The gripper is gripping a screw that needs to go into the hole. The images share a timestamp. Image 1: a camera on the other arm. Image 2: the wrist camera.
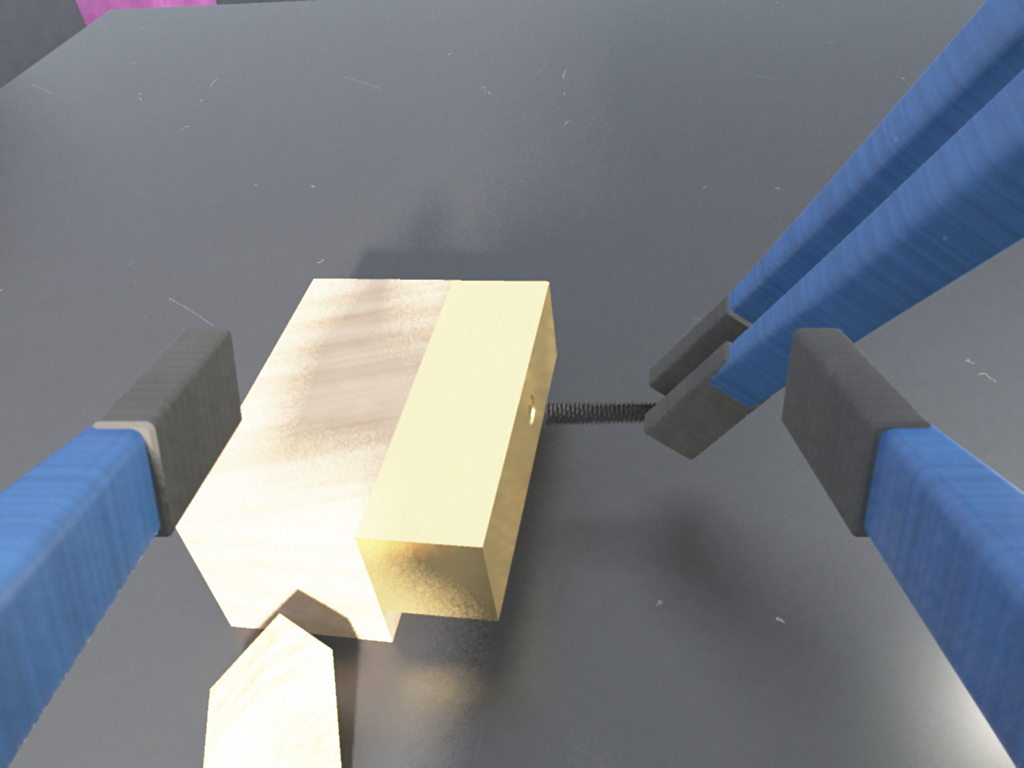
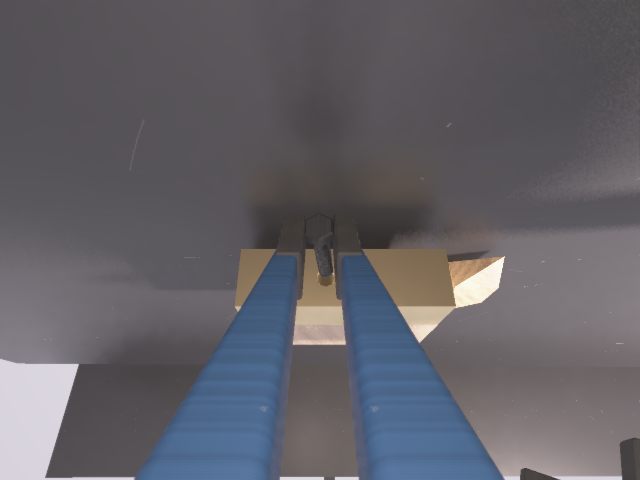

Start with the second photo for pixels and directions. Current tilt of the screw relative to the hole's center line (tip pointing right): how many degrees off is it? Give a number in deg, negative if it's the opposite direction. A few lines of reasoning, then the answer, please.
Tip at (326, 271)
30 mm back along its center line: (320, 236)
If it were straight, that would be at (327, 236)
The difference has a component of 7.1 px left
At about 2.92 px/mm, that's 7.1 / 2.92 = 2.4 mm
Its tail end leans asin(2.4 / 30) = 5° that way, so its tip points right
So: 5
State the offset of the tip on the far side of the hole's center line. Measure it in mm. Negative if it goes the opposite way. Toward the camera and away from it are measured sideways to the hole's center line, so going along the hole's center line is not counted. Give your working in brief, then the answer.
The second photo: tip at (326, 271), hole at (325, 277)
The first photo: tip at (546, 414), hole at (531, 409)
Let g be the gap along the axis, d the offset away from the second photo's camera, and s the offset to the right in the second photo
s ≈ 0.0 mm
In the second photo it looks 2.6 mm out along the axis: 0.38 g + 0.92 d = 2.6
In the first photo it looks 3.8 mm out along the axis: 0.98 g + 0.12 d - 0.14 s = 3.8
Solving: g = 3.7 mm, d = 1.3 mm
So: 1.3
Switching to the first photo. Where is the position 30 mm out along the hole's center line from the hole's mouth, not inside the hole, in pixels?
(652, 414)
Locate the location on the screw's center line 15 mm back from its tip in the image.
(606, 413)
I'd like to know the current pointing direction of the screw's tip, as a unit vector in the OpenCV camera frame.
[-0.99, 0.02, 0.15]
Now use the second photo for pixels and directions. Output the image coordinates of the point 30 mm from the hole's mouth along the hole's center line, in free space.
(327, 244)
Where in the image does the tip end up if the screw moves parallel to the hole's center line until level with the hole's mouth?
(325, 274)
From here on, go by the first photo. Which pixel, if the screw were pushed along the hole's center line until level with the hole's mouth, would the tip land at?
(531, 413)
